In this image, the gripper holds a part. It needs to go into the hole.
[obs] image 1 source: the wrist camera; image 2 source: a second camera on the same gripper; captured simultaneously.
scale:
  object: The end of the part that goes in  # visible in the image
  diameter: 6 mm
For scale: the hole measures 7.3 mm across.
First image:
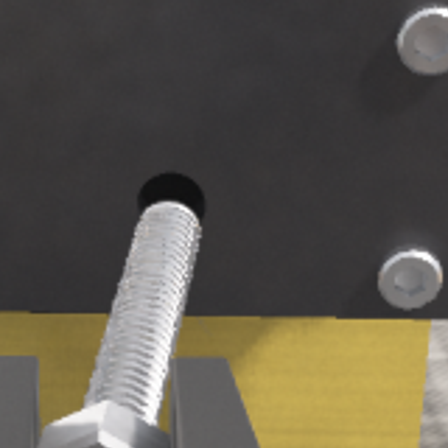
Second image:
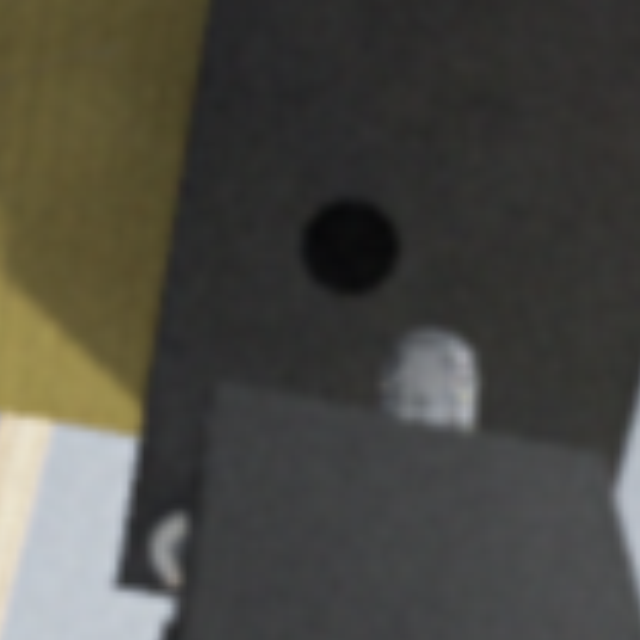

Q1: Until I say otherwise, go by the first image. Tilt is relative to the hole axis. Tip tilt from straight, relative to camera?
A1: 3° toward the camera.
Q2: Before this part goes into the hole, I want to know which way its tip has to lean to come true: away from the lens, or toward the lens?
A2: Away from the lens
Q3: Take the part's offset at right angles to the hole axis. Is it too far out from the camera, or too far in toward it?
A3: Too far in toward the camera, 6.1 mm.
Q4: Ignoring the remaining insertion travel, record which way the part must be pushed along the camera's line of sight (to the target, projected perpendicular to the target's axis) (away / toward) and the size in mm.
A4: Away, 6.1 mm
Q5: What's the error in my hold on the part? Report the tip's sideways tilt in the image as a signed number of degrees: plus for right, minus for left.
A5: 4°
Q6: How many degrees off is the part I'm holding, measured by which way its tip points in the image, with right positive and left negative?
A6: 4°
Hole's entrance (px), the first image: [170, 205]
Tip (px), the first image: [169, 230]
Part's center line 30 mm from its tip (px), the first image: [125, 395]
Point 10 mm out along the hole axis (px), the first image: [167, 244]
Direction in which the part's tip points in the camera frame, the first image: [0.15, -0.57, 0.81]
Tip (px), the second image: [429, 372]
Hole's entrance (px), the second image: [349, 247]
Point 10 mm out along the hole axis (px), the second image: [344, 293]
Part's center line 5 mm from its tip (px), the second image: [427, 395]
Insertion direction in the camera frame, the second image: [0.04, -0.45, 0.89]
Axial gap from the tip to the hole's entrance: 2.07 cm
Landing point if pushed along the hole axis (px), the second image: [430, 268]
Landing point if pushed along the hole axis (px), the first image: [176, 149]
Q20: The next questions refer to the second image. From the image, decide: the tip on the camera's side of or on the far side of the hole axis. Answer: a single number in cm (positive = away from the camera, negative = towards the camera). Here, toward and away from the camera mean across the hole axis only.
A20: 0.13
